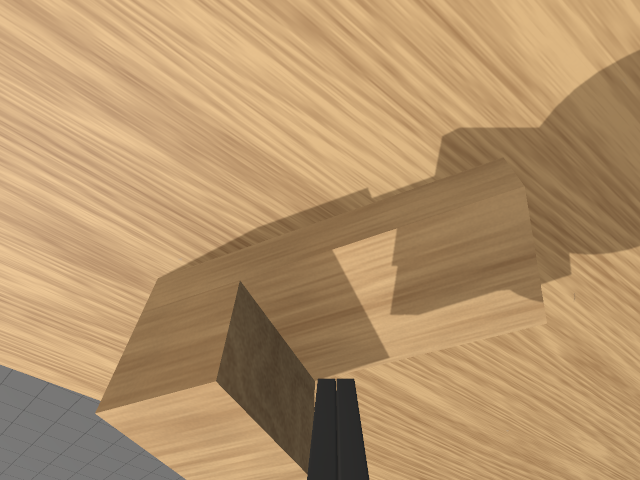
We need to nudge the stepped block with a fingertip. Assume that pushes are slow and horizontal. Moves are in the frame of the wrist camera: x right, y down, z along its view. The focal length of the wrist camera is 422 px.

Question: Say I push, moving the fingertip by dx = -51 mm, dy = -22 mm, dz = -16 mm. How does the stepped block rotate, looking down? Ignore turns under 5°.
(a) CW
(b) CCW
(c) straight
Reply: b

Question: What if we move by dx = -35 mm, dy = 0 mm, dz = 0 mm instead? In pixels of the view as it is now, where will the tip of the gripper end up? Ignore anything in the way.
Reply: (201, 401)

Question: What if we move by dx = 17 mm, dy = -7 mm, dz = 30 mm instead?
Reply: (383, 345)
